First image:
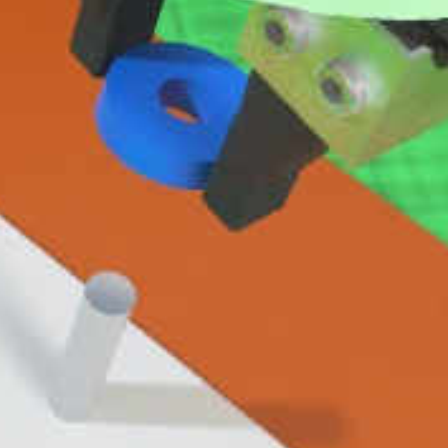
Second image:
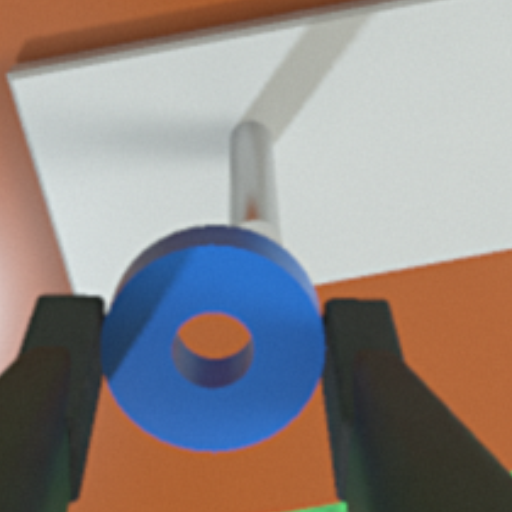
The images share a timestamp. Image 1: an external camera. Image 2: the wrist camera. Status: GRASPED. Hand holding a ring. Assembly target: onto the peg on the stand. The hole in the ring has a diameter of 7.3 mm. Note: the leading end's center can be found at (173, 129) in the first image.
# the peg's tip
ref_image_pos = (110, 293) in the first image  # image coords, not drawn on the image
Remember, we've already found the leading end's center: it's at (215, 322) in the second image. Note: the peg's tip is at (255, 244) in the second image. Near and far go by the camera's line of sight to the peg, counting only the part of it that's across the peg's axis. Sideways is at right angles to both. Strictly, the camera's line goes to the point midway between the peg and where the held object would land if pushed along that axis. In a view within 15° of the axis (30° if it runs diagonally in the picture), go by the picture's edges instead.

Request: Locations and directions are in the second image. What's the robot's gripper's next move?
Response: Tilt the ring's back end 9 deg away from the viewer, pivoting on its leading end. Shift the ring 4 mm to the right and 7 mm away from the viewer. Then push it straight on.

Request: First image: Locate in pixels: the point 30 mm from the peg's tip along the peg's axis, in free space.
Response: (158, 158)

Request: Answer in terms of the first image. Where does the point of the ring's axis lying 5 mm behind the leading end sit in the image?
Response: (186, 101)

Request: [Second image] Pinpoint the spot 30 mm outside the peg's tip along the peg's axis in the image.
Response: (262, 417)

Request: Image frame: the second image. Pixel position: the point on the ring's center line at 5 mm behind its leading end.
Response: (213, 349)

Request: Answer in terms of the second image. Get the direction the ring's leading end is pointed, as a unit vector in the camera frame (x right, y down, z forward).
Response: [-0.03, -0.19, 0.98]

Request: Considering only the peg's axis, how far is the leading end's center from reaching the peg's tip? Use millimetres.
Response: 26 mm

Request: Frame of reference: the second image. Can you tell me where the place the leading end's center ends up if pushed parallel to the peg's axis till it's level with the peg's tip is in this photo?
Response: (219, 192)

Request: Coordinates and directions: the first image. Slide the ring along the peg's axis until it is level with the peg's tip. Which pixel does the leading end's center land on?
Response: (131, 245)

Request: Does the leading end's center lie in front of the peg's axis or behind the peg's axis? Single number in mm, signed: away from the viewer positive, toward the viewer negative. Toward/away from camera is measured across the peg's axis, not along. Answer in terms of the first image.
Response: 8

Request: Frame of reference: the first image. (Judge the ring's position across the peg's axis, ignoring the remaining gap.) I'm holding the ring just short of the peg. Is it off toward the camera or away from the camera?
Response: It's off away from the camera.
